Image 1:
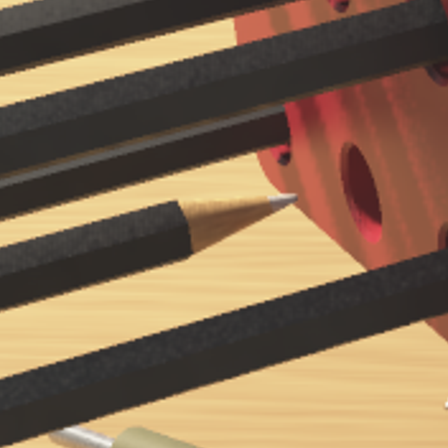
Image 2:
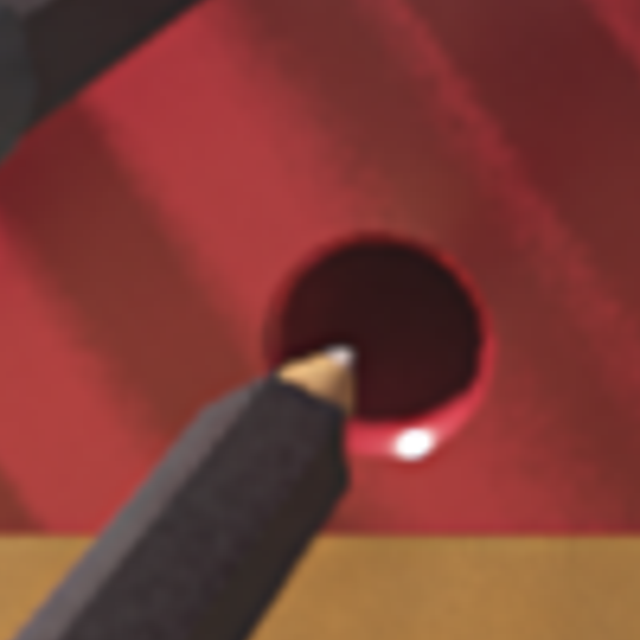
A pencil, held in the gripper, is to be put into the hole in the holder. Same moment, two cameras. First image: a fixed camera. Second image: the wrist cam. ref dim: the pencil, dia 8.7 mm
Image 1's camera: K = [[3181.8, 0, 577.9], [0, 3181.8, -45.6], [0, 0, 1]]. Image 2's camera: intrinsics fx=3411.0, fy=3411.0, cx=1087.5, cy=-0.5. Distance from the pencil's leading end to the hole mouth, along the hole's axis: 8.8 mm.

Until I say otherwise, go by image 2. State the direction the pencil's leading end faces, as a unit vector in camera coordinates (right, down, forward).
[0.00, -0.19, 0.98]
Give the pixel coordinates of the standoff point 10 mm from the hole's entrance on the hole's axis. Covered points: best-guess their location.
(342, 394)
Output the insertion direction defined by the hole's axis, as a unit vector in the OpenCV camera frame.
[0.00, -0.19, 0.98]
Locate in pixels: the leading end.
(343, 359)
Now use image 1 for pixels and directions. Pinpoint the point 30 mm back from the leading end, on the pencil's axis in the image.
(77, 258)
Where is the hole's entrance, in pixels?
(360, 192)
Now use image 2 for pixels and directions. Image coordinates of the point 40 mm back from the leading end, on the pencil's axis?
(155, 613)
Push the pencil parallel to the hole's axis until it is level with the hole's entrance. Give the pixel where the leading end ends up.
(375, 316)
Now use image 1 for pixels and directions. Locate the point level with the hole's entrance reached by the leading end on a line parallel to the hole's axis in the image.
(358, 180)
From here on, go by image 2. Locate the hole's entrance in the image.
(378, 343)
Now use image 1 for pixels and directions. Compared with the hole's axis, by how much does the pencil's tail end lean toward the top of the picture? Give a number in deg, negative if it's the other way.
+0.2
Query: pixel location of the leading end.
(296, 197)
